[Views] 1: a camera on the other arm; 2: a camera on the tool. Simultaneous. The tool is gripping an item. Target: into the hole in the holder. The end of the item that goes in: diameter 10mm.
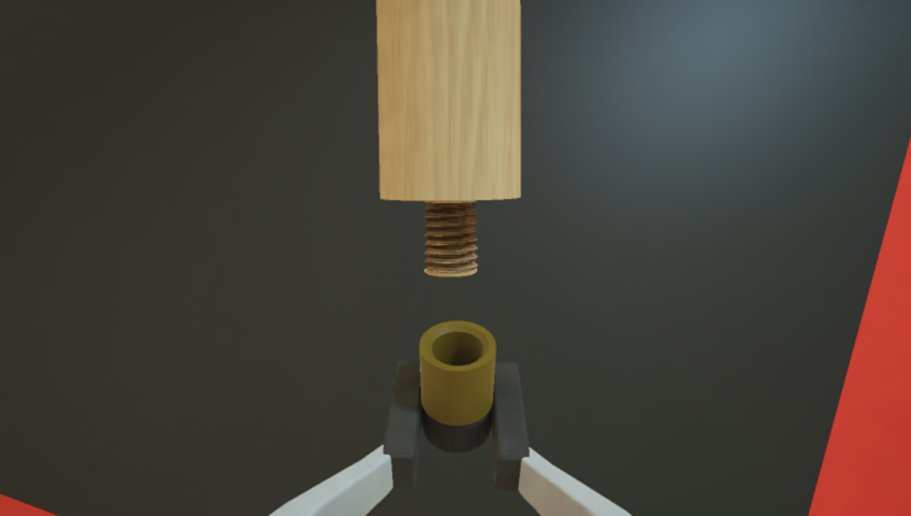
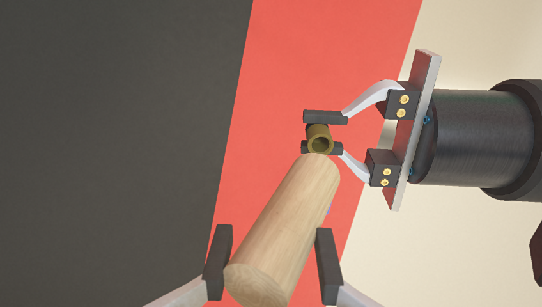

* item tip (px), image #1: (451, 272)
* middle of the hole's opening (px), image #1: (457, 344)
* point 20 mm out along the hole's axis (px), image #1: (458, 257)
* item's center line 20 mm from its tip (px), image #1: (450, 161)
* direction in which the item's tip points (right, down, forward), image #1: [0.01, 0.99, 0.16]
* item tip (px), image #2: (322, 161)
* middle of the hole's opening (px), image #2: (320, 145)
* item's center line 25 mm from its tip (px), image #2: (308, 187)
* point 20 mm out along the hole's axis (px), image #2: (324, 162)
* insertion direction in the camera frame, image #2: [0.03, -0.49, 0.87]
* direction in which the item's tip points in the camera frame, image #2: [0.39, -0.46, 0.80]
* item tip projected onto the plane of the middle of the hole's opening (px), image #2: (319, 147)
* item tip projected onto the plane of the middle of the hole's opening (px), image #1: (450, 341)
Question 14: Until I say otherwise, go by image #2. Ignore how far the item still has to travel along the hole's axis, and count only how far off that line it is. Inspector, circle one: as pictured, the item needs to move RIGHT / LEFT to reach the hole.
Right
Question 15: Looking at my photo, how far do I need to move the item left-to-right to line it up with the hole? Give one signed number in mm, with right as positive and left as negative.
+1 mm
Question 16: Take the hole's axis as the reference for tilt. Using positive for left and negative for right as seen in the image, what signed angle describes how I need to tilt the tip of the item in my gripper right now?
21°
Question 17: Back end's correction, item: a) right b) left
a
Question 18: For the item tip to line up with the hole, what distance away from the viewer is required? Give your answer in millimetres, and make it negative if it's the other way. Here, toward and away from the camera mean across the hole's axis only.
-1
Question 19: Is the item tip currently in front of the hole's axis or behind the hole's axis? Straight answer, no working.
behind
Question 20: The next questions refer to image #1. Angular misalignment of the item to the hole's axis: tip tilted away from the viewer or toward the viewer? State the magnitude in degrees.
21° toward
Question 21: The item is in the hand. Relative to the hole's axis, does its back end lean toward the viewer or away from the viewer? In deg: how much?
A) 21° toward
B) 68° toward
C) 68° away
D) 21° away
D
